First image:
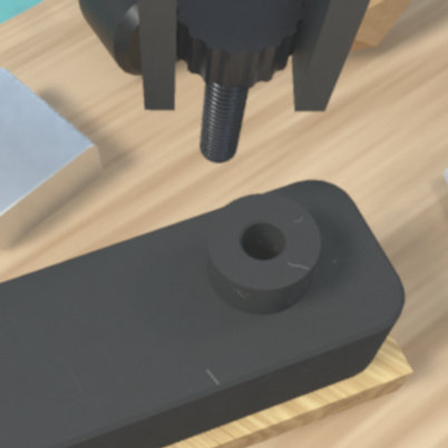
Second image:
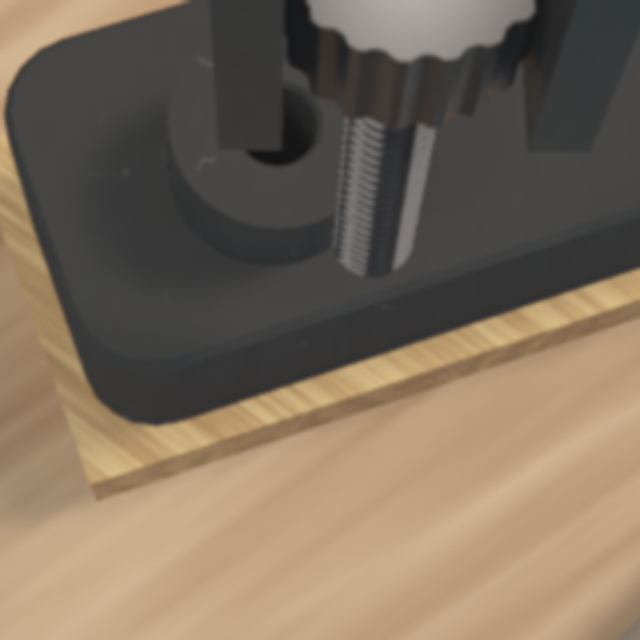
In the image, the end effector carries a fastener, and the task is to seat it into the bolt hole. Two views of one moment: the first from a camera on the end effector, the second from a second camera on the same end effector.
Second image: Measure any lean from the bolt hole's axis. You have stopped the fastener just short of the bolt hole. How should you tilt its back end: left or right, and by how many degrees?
Right, 6°
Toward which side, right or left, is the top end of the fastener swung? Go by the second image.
left
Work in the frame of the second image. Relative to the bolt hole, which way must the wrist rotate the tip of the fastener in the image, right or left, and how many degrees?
Left, 6 degrees
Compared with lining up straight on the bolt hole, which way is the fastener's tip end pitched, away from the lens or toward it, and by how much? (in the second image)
Toward the lens, 8°
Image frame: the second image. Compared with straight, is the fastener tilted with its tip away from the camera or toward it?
It's tilted with its tip toward the camera.
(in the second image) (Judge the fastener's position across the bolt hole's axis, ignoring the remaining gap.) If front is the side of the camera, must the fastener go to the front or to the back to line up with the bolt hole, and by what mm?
To the back, 10 mm.
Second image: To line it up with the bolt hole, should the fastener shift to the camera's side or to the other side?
the other side
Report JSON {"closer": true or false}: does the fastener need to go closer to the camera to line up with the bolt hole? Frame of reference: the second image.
{"closer": false}
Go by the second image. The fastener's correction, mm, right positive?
-10 mm
